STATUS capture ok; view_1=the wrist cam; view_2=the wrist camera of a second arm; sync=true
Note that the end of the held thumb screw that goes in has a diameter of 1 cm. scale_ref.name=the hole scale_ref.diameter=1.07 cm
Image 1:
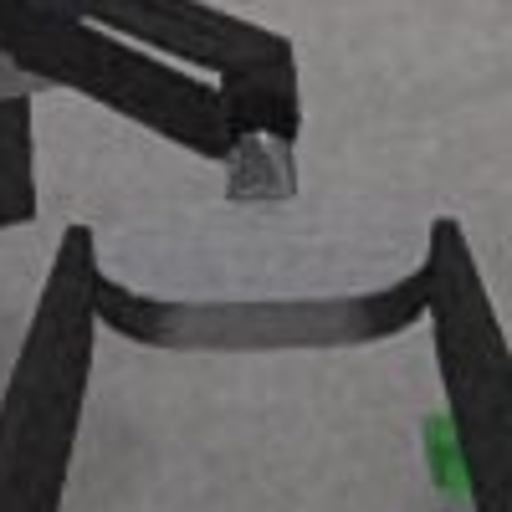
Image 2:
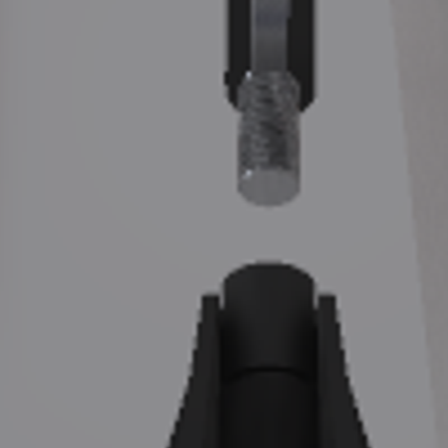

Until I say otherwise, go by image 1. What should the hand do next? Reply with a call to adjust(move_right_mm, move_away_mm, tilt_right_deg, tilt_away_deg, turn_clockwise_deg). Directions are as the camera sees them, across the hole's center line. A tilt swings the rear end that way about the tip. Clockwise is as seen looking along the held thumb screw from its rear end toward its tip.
adjust(-0.3, 0.0, 0, 0, 0)
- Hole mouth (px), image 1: (259, 120)
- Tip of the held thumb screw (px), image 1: (261, 161)
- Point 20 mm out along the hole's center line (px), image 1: (259, 165)
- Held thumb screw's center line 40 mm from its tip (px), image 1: (263, 285)
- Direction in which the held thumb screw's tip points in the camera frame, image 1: [-0.04, -0.21, 0.98]
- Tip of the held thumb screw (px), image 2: (268, 189)
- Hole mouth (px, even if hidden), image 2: (268, 289)
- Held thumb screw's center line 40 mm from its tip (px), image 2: (269, 12)
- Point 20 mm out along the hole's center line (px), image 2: (268, 180)
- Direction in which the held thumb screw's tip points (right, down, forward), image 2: [0.00, 0.73, -0.69]
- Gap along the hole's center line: 18.4 mm
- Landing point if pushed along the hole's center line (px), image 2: (268, 290)
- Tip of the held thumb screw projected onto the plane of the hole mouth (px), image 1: (260, 120)
